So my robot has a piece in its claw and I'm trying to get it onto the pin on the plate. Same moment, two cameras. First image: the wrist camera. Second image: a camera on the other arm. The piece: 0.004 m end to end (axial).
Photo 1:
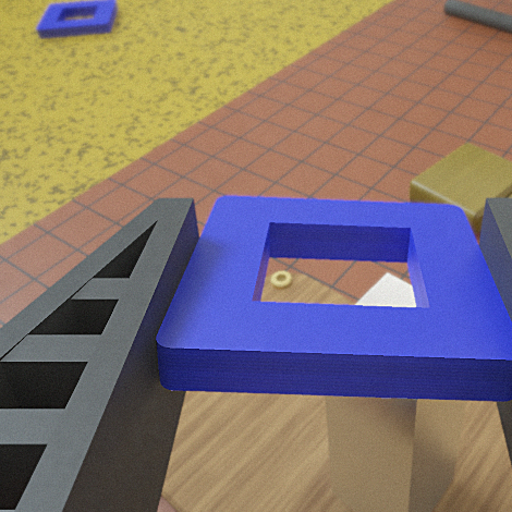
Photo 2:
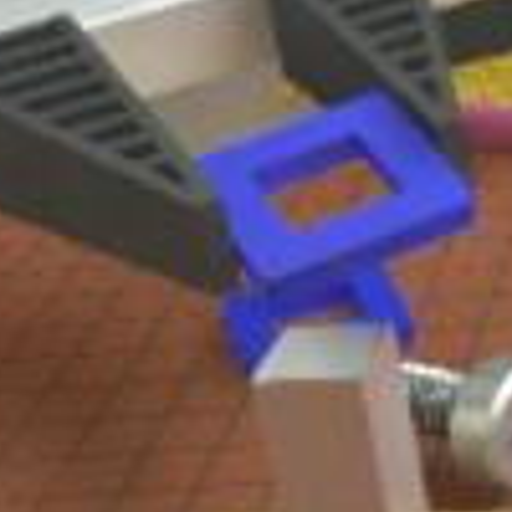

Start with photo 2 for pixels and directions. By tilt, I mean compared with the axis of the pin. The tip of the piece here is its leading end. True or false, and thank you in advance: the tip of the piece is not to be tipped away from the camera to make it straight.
True
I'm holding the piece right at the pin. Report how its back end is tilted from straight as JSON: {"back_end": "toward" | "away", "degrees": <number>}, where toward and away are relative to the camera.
{"back_end": "toward", "degrees": 15}
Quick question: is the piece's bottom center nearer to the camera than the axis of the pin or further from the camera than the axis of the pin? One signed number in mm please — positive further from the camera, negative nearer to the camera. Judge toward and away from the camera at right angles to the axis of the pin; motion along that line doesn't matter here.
10.0
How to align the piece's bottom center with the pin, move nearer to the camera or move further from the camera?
Nearer
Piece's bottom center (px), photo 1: [338, 298]
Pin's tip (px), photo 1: [400, 330]
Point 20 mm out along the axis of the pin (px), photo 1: [406, 204]
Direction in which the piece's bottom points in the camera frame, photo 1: [-0.05, 0.91, 0.40]
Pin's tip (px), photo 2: [322, 351]
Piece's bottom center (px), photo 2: [331, 208]
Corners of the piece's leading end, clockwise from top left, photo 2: [185, 191], [386, 116], [481, 224], [270, 310]
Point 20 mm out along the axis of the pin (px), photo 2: [293, 207]
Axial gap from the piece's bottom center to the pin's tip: 14.9 mm
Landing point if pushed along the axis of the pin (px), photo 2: [352, 311]
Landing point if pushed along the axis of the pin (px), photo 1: [342, 388]
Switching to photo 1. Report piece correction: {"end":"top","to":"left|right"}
{"end":"top","to":"left"}
